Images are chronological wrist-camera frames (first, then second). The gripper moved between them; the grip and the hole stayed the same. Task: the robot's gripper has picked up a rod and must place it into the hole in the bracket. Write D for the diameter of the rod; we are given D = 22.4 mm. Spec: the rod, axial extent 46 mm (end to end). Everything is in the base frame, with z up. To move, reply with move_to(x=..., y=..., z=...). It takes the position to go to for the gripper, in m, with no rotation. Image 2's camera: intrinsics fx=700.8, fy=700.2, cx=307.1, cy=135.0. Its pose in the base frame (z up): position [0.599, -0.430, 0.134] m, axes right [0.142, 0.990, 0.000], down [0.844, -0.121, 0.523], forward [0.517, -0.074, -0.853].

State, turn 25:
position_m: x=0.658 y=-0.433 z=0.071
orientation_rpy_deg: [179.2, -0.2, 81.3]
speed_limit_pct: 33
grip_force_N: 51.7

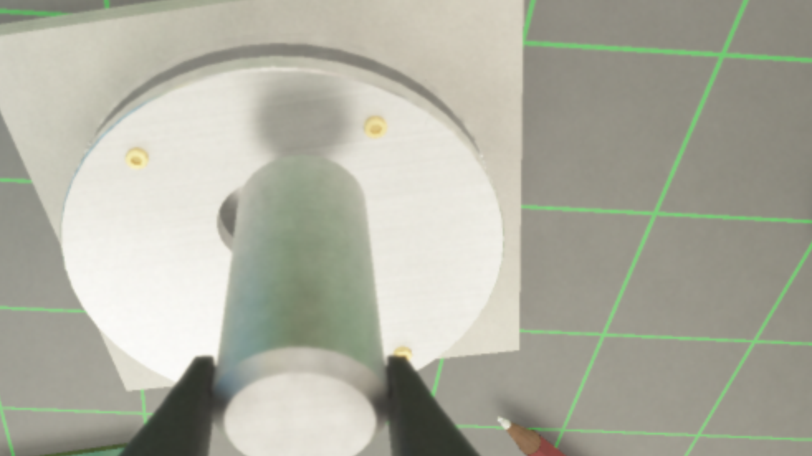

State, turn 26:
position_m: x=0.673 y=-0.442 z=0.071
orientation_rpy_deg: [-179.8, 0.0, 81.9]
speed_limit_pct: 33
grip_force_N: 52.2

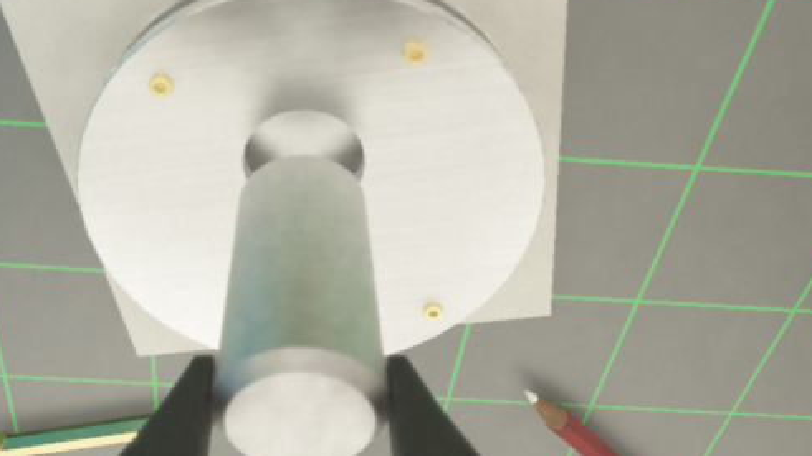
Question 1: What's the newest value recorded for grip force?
52.2 N
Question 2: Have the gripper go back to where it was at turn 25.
move_to(x=0.658, y=-0.433, z=0.071)
